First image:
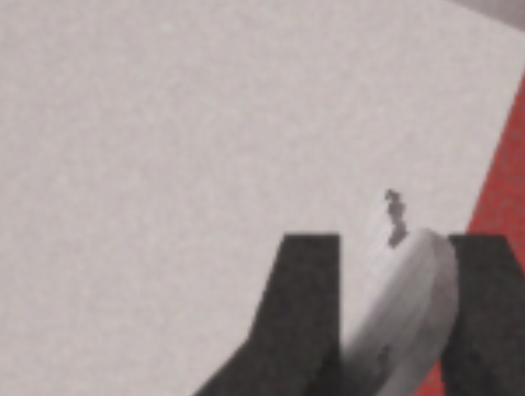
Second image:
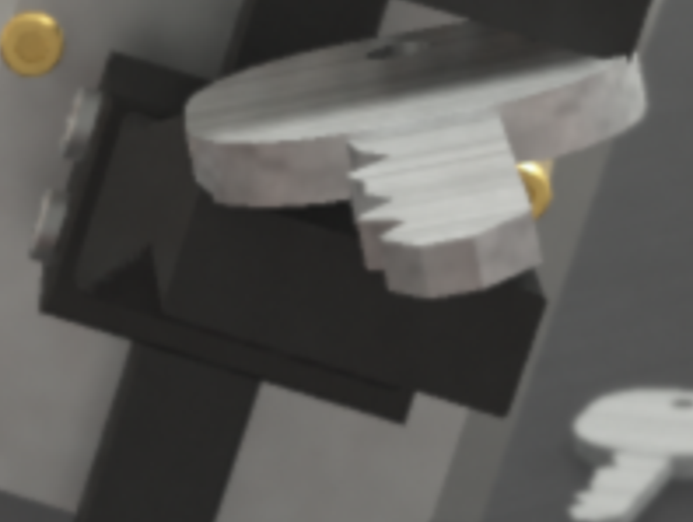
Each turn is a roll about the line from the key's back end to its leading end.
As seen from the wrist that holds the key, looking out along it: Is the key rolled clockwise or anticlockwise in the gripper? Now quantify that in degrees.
clockwise, 29°
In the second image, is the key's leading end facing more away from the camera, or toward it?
toward
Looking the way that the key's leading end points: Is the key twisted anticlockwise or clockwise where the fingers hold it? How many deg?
clockwise, 29°
